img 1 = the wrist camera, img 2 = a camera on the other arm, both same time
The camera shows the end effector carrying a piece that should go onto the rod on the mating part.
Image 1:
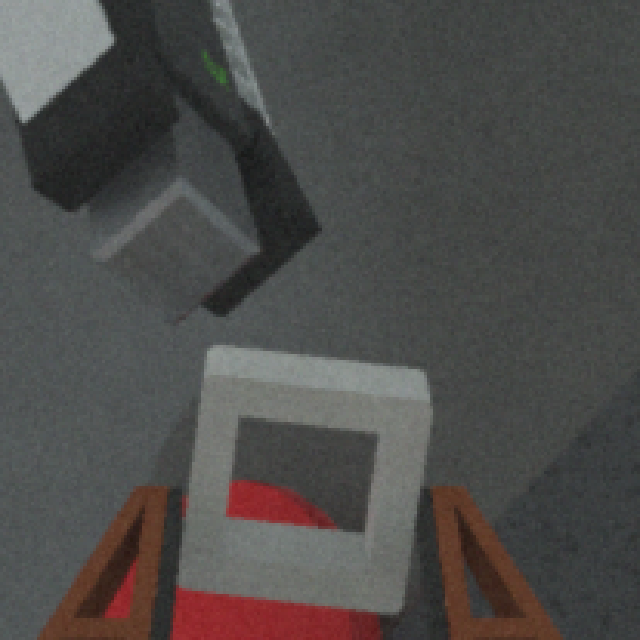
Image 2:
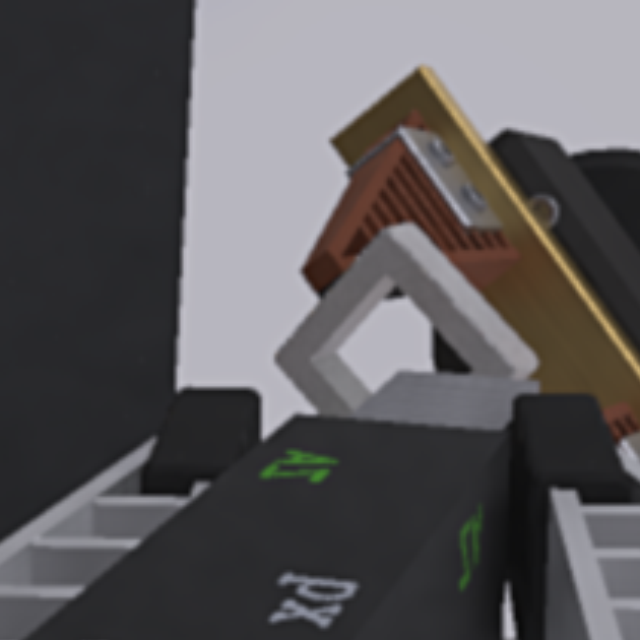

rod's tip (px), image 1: (178, 259)
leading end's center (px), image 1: (303, 458)
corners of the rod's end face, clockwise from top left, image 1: (105, 262), (181, 194), (249, 256), (174, 322)
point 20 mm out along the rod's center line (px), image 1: (197, 373)
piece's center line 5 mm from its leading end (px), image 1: (303, 489)
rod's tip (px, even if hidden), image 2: (469, 441)
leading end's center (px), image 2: (389, 365)
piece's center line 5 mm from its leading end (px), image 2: (410, 357)
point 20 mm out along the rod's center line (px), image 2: (509, 393)
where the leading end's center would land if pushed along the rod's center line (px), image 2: (332, 415)
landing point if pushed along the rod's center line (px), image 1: (267, 322)
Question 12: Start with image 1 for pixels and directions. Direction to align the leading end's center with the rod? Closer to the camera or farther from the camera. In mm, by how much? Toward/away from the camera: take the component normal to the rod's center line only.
closer, 11 mm
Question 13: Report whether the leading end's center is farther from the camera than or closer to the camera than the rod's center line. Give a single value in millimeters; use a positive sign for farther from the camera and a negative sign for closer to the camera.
+11
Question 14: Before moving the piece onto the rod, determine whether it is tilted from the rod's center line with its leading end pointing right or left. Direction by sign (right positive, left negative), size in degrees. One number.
+8.4
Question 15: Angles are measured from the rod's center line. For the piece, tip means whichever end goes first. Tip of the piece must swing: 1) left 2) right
1
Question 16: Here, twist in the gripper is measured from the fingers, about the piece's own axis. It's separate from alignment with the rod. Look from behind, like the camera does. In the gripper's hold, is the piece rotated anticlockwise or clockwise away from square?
It's rotated clockwise by 7.7 degrees.
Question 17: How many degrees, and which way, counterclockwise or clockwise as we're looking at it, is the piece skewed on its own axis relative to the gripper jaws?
7.7 degrees clockwise
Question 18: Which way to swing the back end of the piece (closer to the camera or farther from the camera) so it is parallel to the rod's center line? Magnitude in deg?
farther, 10.5°
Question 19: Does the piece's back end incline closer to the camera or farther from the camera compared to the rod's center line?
closer
